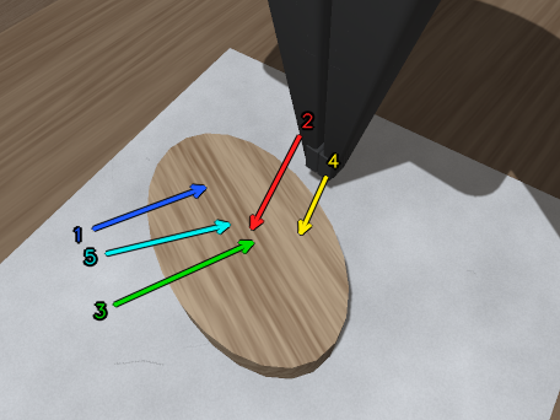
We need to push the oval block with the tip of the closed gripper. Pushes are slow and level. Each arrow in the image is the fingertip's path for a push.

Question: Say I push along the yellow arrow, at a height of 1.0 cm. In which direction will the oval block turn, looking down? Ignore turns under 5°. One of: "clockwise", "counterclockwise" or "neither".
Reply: clockwise

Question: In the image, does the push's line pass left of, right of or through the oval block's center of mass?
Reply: Right of it

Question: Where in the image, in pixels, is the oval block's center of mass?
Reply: (244, 245)

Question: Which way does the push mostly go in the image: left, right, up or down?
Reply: down

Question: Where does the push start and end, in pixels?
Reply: From (325, 177) to (301, 232)
